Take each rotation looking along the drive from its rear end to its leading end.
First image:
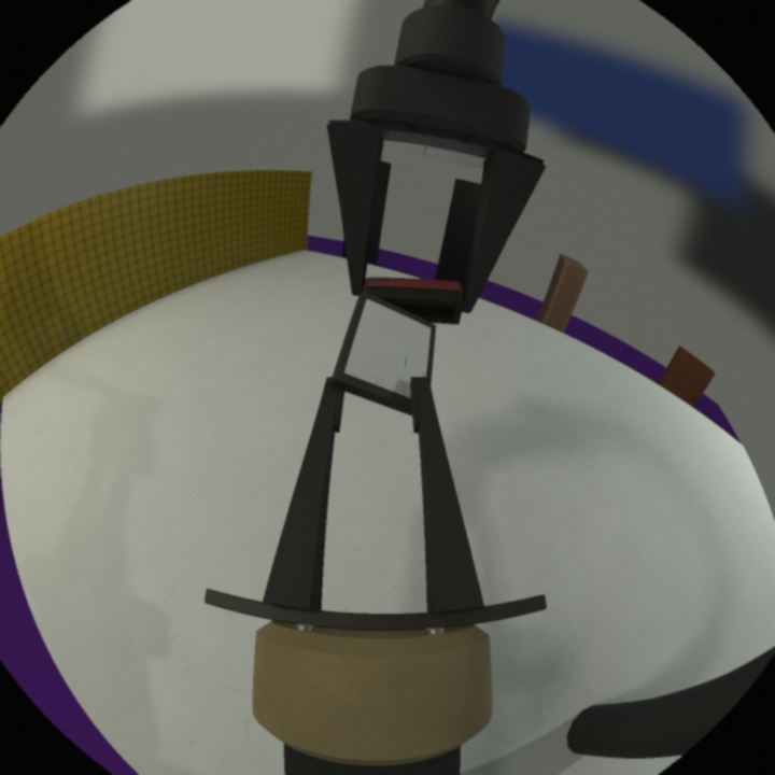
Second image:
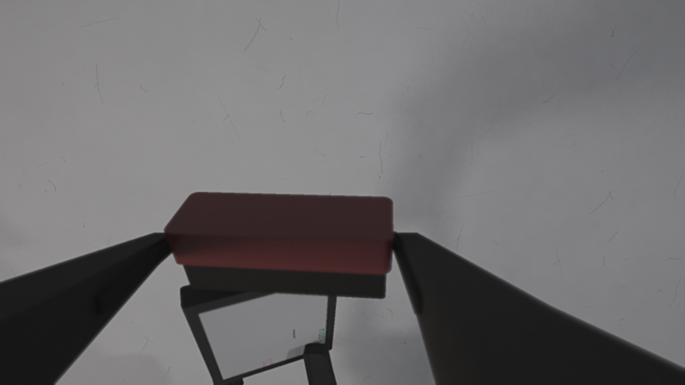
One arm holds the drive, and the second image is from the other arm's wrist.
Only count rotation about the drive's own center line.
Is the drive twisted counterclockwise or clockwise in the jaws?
Clockwise
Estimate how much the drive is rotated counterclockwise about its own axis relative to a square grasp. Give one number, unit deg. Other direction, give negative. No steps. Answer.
-24.6
